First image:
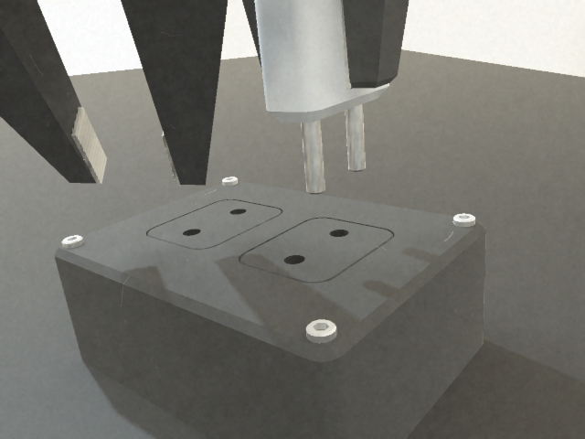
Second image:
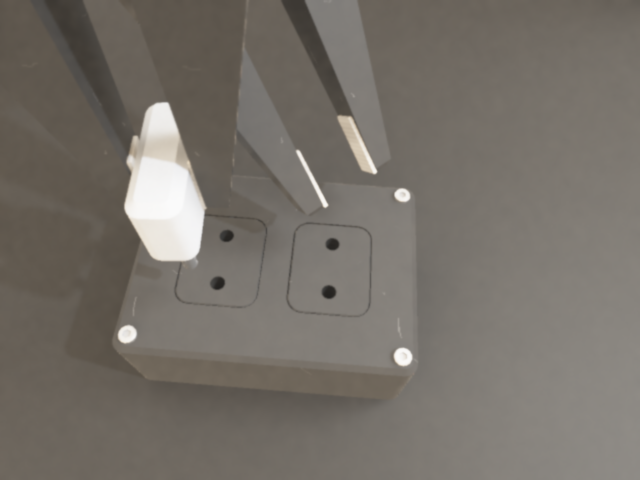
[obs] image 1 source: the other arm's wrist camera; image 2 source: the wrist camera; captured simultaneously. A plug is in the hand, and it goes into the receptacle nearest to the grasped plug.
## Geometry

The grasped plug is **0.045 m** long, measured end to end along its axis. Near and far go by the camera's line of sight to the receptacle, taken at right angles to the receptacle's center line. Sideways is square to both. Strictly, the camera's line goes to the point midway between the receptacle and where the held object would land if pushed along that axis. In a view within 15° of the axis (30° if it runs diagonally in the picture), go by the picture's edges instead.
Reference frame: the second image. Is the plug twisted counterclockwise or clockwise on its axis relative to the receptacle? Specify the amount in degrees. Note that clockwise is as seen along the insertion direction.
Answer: Counterclockwise, 4.2°
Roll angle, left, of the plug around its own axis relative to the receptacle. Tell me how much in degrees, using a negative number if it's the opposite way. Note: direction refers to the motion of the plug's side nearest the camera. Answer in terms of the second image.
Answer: -4.2
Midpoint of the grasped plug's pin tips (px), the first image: [337, 180]
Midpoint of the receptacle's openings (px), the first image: [317, 245]
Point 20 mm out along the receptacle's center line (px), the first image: [311, 170]
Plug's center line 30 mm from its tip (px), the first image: [329, 51]
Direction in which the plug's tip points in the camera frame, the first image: [0.09, 0.93, 0.35]
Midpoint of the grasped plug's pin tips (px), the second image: [194, 238]
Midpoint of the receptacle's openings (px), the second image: [222, 258]
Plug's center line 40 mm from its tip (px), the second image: [164, 161]
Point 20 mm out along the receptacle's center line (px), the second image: [213, 230]
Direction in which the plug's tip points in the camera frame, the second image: [-0.03, 0.49, 0.87]
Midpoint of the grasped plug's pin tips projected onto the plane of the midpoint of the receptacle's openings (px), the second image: [203, 262]
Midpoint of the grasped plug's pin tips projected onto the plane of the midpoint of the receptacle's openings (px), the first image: [342, 247]
